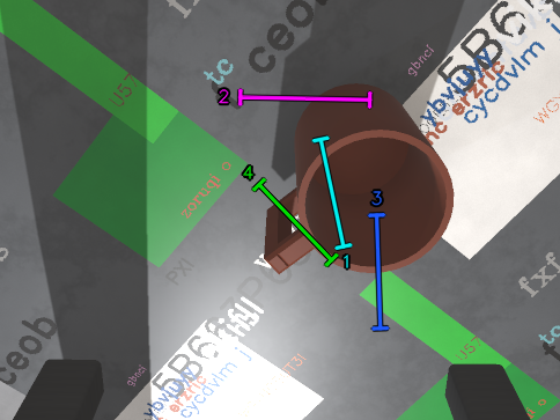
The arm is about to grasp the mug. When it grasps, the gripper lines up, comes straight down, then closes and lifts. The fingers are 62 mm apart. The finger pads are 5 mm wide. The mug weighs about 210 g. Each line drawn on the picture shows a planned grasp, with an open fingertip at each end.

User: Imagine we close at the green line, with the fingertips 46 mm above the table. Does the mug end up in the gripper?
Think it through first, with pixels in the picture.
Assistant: Open fingertips: (259, 184) and (331, 260)
Way in: clear.
The fingers overlap it by 35 mm from their tips.
Width at the pads: 8 mm
Once gripped, the pads press on it head-on.
Weight: about 210 g
Center of mass: (352, 172), 43 mm horizontally from the middle of where it's gripped
The pads can hold that.
Answer: Yes.
